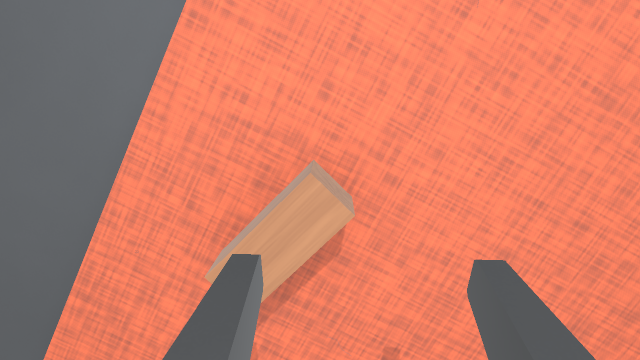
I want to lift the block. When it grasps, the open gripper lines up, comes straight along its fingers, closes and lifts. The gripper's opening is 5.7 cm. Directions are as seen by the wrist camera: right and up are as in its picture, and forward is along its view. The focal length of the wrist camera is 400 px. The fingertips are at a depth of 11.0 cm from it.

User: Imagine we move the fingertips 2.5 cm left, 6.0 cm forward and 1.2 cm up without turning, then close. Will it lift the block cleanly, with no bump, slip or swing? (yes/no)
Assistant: yes

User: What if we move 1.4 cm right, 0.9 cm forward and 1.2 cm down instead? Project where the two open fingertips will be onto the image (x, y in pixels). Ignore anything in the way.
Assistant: (314, 302) and (507, 308)

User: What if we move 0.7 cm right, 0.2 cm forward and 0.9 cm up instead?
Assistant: (288, 235) and (493, 239)
